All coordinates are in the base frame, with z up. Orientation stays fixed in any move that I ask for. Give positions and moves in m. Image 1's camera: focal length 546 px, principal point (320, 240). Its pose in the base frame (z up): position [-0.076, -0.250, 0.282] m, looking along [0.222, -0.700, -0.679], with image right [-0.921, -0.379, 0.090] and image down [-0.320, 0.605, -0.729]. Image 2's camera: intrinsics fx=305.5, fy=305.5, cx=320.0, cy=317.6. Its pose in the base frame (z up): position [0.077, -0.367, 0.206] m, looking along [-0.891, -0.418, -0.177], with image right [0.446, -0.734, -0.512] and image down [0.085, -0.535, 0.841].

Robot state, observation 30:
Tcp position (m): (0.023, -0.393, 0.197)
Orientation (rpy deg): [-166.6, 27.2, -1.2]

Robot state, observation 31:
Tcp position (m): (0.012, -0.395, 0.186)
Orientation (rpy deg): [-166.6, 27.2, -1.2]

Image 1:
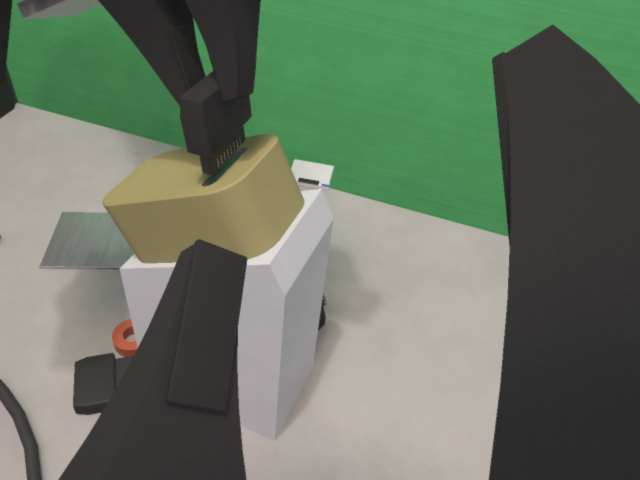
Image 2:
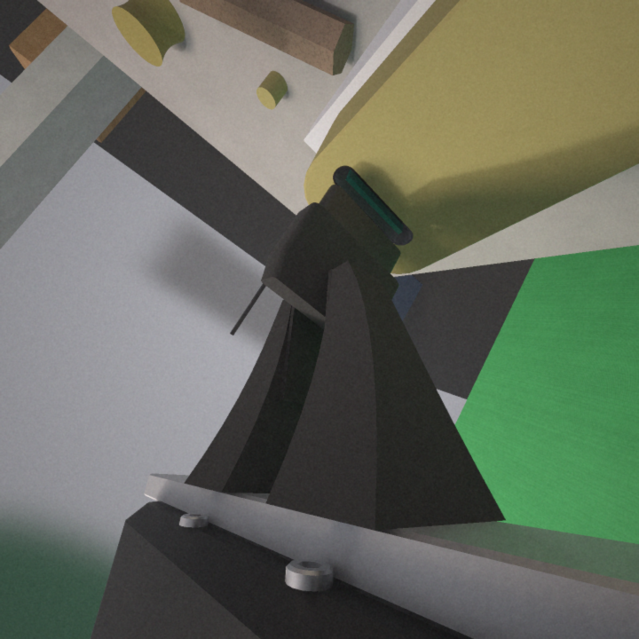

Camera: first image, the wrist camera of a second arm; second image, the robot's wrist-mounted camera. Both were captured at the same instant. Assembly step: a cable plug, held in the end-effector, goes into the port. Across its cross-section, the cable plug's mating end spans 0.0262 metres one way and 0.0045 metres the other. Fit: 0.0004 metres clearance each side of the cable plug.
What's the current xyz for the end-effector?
(0.012, -0.395, 0.186)

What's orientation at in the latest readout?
[-166.6, 27.2, -1.2]

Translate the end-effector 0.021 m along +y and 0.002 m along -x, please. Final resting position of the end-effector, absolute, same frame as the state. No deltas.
(0.010, -0.374, 0.186)
